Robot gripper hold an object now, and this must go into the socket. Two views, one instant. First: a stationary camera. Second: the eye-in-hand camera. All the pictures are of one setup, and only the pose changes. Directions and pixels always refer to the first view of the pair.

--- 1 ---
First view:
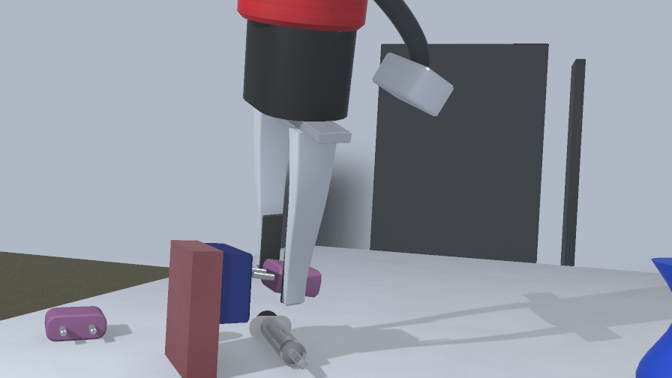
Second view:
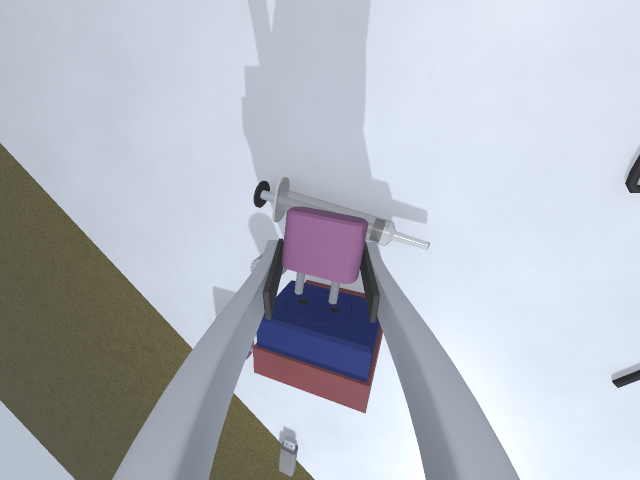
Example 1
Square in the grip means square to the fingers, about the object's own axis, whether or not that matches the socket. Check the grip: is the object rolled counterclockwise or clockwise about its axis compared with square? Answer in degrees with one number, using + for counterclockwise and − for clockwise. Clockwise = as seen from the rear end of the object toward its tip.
-16
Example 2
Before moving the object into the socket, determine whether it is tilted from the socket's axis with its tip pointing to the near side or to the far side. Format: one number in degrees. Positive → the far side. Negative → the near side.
1
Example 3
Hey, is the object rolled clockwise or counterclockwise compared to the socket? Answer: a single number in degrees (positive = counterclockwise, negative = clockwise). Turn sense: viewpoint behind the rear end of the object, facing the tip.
2

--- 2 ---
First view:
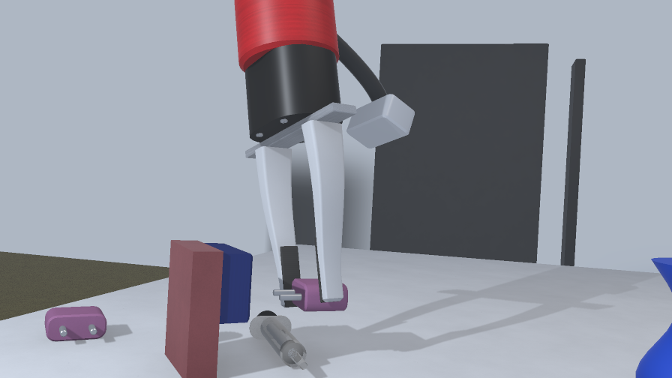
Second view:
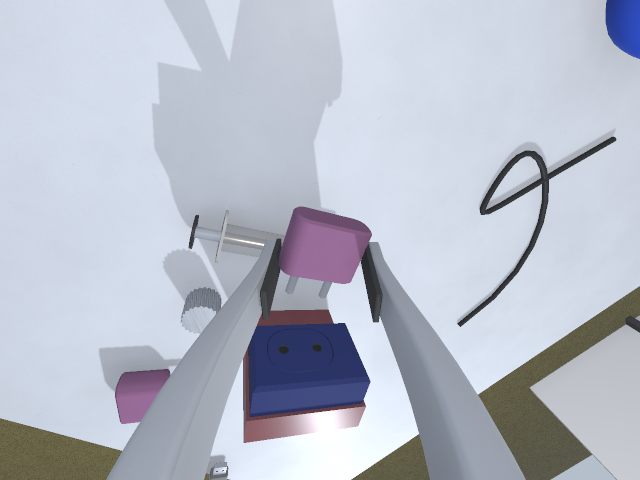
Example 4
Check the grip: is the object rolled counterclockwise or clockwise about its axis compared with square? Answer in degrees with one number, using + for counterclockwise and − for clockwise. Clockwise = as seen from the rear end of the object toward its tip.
14
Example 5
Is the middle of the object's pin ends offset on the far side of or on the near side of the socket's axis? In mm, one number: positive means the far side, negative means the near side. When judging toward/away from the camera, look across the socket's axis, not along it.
1.9
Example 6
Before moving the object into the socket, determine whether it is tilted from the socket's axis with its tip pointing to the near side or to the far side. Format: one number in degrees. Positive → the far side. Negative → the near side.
8
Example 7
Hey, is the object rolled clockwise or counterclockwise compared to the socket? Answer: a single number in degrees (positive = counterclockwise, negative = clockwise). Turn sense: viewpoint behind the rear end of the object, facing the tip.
-1
